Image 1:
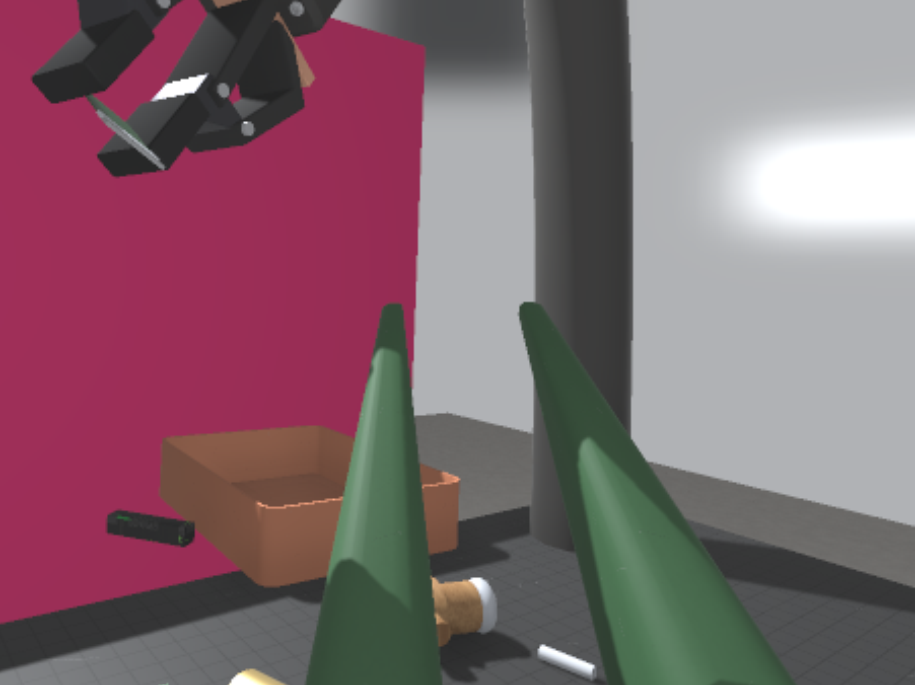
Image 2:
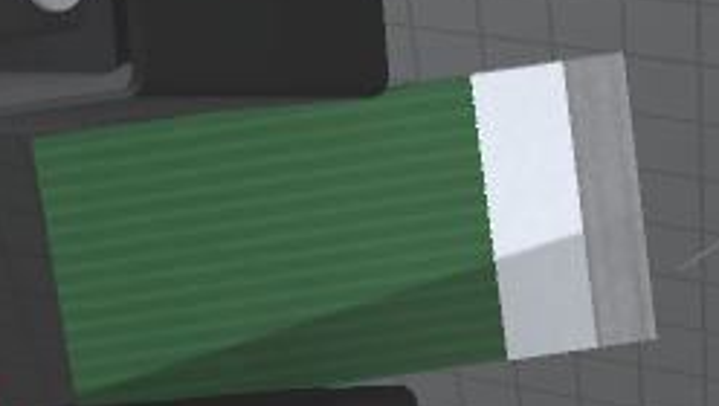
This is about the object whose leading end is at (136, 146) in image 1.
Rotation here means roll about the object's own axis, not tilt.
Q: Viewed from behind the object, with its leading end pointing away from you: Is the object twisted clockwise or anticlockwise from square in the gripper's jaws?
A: Clockwise
